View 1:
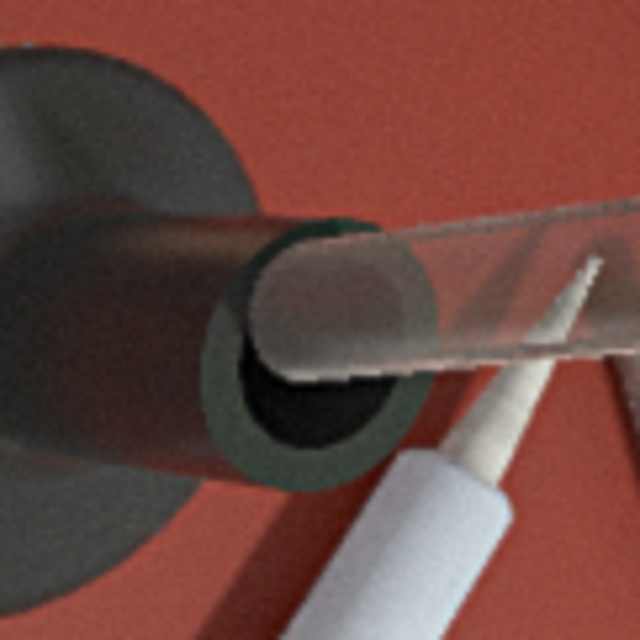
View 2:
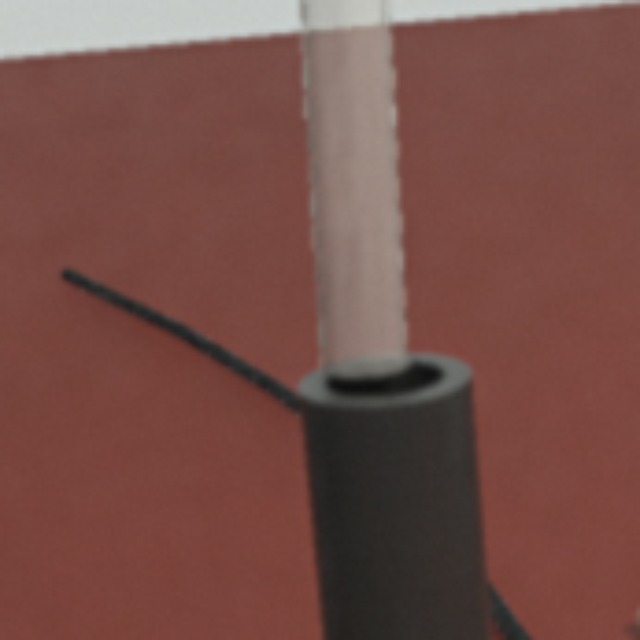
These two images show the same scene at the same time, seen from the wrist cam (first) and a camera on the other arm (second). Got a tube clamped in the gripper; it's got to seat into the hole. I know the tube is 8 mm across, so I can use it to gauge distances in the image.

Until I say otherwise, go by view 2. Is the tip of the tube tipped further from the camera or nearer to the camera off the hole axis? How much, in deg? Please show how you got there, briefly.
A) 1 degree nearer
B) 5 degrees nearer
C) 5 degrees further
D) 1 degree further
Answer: Tip at (364, 367)
20 mm back along its center line: (352, 147)
If it were straight, that would be at (344, 151)
The difference has a component of 4.3 px further from the camera
At about 2.3 px/mm, that's 4.3 / 2.3 = 1.9 mm
Its tail end leans asin(1.9 / 20) = 5° that way, so its tip points nearer to the camera
=> B
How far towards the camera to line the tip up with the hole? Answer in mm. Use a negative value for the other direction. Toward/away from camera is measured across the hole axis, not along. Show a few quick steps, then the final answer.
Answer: View 2: tip at (364, 367), hole at (385, 378)
View 1: tip at (310, 309), hole at (324, 352)
Let g be the gap along the axis, d the offset away from view 2's camera, and s the offset to the right in view 2
s ≈ -1.8 mm
In view 2 it looks 1.2 mm out along the axis: 0.95 g + 0.3 d = 1.2
In view 1 it looks -2.3 mm across the axis (down is positive): -1.0 d - 0.02 s = -2.3
Solving: g = 0.5 mm, d = 2.3 mm
=> 2.3
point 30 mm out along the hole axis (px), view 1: (618, 377)
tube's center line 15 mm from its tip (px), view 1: (460, 293)
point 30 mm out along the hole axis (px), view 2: (356, 49)
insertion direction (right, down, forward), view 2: [0.07, 0.97, 0.24]
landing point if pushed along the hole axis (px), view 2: (364, 373)
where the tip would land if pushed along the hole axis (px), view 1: (305, 309)
